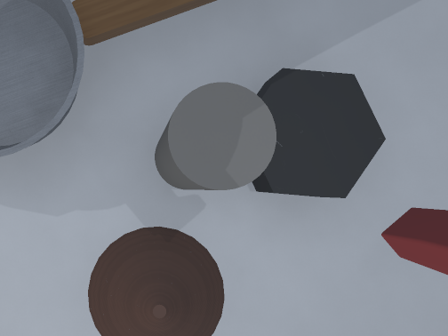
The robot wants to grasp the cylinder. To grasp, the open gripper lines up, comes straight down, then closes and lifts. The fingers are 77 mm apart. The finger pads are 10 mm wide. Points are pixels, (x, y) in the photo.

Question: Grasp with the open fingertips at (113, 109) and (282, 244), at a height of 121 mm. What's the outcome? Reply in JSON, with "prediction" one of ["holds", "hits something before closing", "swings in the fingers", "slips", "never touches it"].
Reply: {"prediction": "never touches it"}
